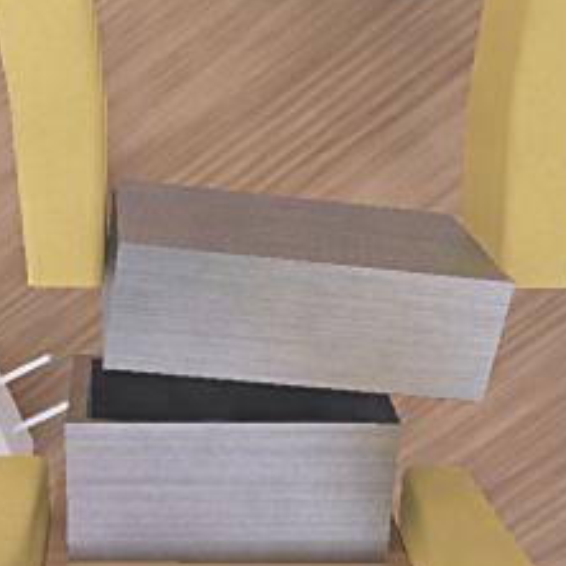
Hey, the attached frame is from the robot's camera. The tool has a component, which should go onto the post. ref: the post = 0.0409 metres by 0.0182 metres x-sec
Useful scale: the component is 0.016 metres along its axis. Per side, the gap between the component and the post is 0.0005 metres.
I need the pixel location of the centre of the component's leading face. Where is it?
[279, 342]
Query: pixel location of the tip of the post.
[227, 386]
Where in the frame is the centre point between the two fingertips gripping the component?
[291, 274]
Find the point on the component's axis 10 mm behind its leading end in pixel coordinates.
[292, 271]
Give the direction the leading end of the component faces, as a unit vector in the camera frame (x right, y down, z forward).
[-0.13, 0.92, 0.37]
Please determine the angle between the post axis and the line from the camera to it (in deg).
61
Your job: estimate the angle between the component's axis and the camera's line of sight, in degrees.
65
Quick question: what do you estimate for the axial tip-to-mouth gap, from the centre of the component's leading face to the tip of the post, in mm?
5.4
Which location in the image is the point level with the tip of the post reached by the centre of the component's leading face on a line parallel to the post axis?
[276, 379]
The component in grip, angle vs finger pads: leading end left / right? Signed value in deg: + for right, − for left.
-7
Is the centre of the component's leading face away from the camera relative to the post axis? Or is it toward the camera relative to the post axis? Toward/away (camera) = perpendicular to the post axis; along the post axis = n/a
Away
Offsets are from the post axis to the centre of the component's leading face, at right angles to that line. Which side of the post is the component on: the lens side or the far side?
the far side
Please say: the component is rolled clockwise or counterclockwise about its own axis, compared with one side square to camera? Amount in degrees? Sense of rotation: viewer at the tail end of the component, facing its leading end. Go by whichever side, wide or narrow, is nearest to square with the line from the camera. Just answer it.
14 degrees counterclockwise
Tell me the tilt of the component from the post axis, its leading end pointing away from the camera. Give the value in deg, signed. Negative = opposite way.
-1
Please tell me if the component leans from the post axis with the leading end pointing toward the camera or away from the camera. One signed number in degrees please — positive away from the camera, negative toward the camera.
-1
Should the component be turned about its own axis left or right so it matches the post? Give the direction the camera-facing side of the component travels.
Left
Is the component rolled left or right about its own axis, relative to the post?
Right
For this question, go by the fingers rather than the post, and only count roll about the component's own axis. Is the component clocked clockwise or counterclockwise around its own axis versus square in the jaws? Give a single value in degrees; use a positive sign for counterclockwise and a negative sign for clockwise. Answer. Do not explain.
2
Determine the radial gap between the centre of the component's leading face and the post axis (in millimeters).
6.9
